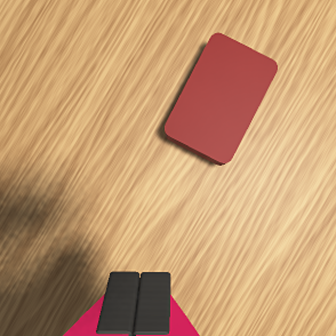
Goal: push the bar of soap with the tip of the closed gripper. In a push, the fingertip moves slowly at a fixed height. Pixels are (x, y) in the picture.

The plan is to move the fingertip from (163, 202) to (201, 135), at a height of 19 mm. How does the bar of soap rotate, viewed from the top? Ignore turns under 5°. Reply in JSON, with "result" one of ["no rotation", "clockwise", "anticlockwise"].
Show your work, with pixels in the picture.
In the picture, it goes mostly up.
The center of mass is at (219, 101).
The push's line passes through the center of mass.
Pushing up, through the center of mass, slides it with almost no turn.
Answer: {"result": "no rotation"}
